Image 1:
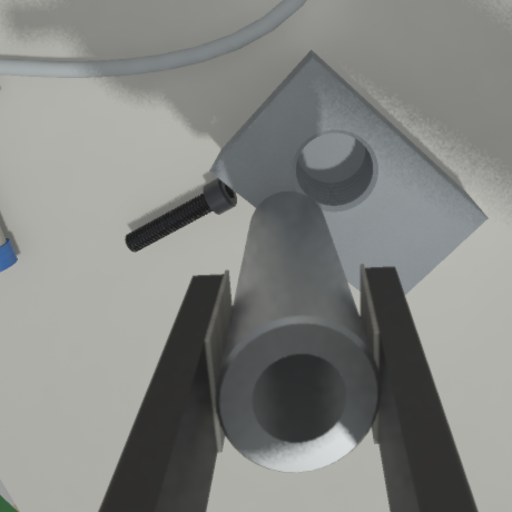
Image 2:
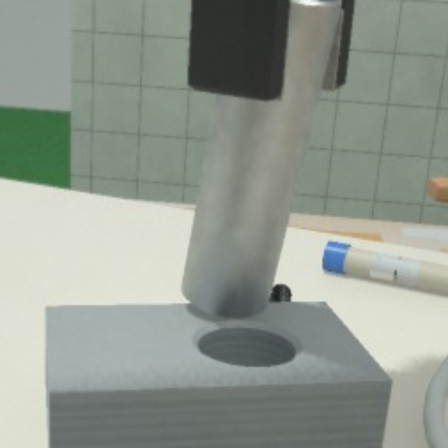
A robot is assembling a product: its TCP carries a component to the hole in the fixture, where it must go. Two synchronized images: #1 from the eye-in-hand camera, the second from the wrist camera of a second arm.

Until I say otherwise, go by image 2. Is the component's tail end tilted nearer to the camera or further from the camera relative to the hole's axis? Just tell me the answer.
nearer

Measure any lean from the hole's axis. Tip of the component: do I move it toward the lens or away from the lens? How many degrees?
Toward the lens, 8°

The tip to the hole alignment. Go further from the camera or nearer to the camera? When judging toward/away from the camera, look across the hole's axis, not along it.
nearer

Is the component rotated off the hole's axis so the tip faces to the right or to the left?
left

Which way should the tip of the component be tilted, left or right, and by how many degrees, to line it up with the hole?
Right, 7 degrees

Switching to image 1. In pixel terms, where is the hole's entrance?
(334, 171)

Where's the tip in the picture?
(288, 228)

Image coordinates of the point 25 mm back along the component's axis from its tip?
(290, 256)

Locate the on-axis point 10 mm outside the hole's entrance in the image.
(337, 183)

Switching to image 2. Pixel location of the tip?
(225, 293)

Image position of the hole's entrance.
(247, 342)

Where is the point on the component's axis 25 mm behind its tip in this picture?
(241, 214)

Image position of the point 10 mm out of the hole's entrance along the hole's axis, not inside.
(250, 306)

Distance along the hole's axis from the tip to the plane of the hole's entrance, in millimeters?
4.0 mm

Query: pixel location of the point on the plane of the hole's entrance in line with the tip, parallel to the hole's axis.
(224, 306)

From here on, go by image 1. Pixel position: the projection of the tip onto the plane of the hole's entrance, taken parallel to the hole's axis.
(288, 223)

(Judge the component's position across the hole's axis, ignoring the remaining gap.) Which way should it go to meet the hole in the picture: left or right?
Right
